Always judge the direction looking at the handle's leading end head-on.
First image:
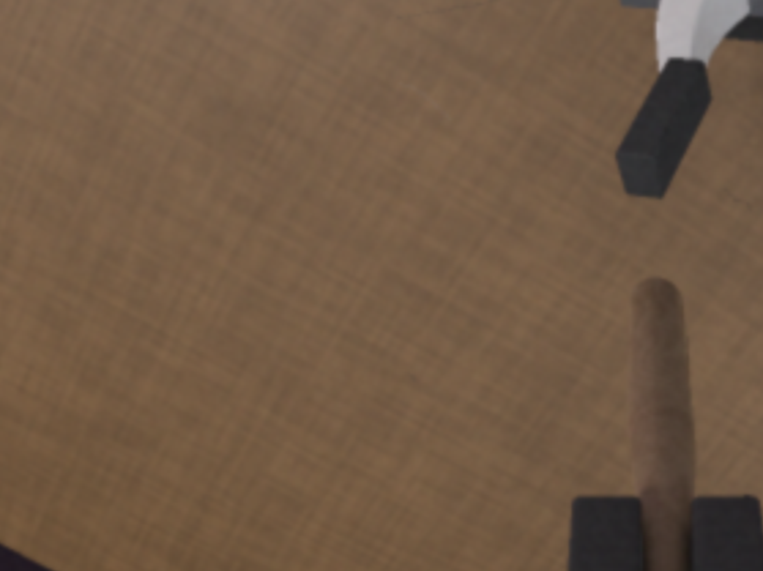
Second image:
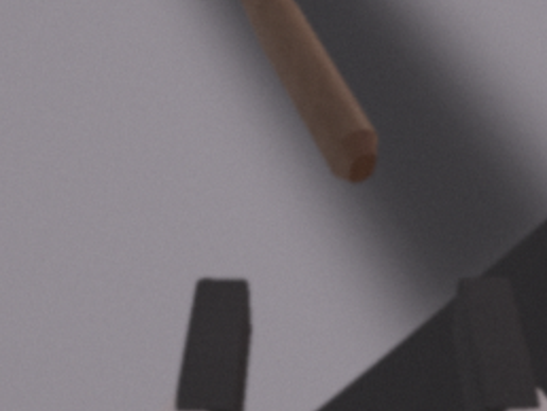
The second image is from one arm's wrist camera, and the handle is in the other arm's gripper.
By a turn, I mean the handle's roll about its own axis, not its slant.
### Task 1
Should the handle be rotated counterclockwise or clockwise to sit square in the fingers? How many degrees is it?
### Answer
Counterclockwise, 9°
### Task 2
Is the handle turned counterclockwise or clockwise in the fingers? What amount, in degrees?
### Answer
Clockwise, 9°
